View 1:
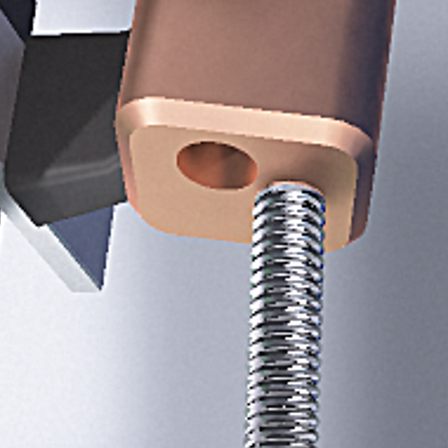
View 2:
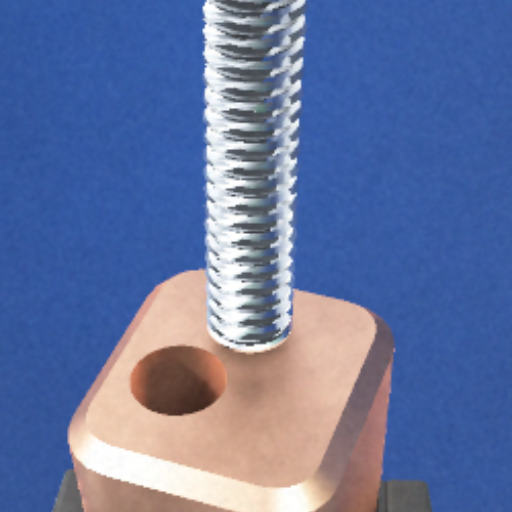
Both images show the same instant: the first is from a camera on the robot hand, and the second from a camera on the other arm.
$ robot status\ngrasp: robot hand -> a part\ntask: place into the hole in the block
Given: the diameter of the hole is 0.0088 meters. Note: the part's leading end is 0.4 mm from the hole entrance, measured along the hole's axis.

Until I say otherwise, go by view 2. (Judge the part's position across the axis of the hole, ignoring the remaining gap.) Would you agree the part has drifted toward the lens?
No

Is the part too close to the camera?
No.

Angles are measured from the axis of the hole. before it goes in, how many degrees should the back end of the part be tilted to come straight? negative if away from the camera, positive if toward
+5°

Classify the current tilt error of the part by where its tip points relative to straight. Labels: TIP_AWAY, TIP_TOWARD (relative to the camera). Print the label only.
TIP_TOWARD
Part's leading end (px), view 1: (290, 199)
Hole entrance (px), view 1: (217, 166)
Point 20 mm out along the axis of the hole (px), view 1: (190, 339)
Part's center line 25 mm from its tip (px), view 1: (281, 415)
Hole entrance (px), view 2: (178, 379)
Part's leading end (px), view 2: (249, 328)
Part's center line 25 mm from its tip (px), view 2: (253, 69)
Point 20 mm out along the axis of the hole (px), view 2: (158, 194)
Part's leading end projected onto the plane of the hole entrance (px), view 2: (249, 331)
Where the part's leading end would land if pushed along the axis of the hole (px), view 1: (290, 195)
